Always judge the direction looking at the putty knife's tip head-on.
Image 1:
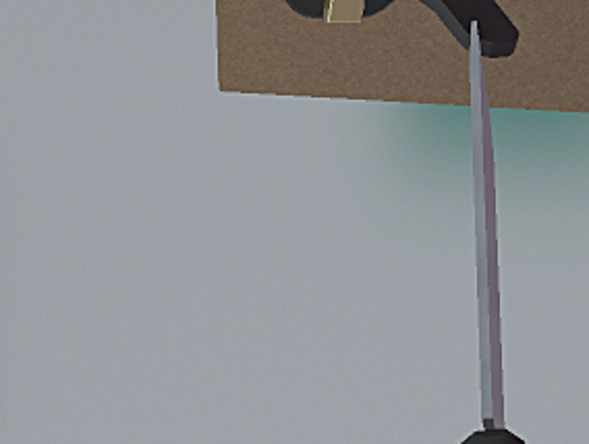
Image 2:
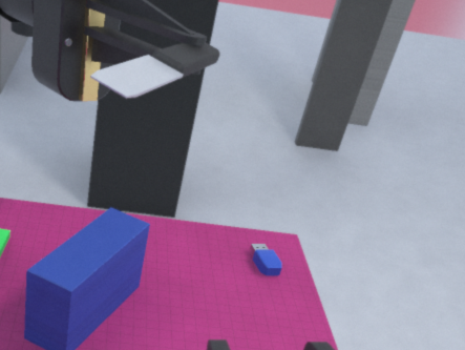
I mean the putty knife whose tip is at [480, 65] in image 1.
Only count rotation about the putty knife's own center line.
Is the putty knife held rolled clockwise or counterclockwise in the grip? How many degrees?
15 degrees clockwise
